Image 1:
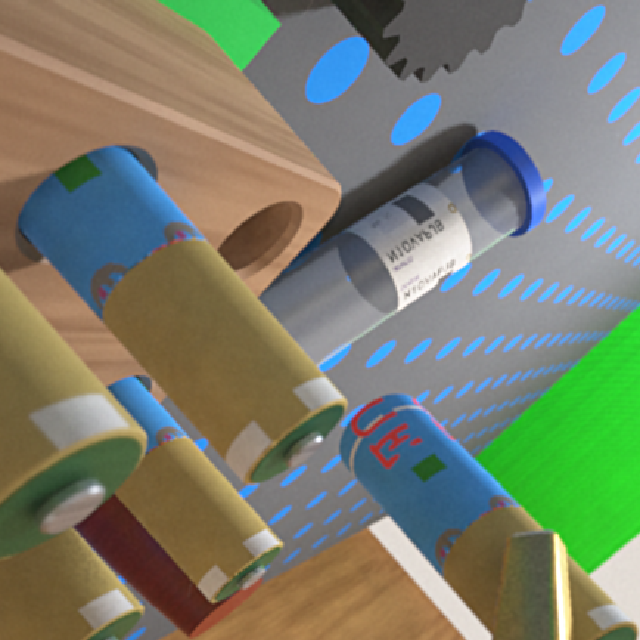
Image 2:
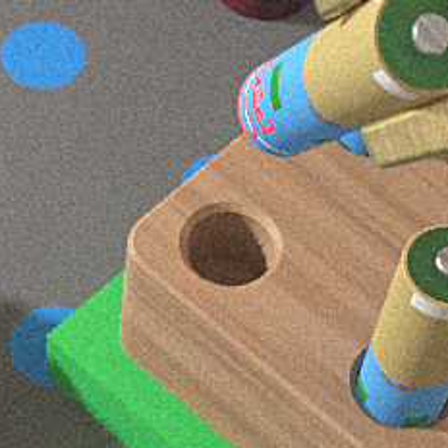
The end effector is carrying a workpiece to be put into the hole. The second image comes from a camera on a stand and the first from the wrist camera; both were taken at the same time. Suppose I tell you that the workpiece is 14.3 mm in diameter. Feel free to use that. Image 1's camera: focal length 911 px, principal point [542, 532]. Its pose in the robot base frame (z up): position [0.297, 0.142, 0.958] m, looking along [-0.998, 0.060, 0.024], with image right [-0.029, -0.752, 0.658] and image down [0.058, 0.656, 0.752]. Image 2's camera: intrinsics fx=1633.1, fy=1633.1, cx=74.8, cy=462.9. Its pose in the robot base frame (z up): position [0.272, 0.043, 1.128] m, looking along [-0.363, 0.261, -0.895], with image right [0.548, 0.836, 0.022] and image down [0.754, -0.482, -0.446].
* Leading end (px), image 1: [380, 432]
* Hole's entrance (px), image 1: [256, 244]
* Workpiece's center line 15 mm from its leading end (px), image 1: [436, 493]
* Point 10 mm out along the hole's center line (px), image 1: [301, 295]
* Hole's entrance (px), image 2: [230, 244]
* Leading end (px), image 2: [282, 109]
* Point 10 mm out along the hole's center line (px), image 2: [237, 209]
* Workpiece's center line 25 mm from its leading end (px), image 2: [347, 76]
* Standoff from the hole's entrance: 33.0 mm
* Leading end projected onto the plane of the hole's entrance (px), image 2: [255, 235]
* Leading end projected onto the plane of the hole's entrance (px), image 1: [232, 263]
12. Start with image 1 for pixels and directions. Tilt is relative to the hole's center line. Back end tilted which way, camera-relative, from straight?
Toward the camera.
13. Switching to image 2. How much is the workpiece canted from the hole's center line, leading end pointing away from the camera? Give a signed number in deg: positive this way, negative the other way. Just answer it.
26
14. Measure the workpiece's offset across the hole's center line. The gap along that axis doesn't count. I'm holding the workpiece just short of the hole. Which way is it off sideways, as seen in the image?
Right.
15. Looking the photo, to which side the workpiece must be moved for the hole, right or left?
Left
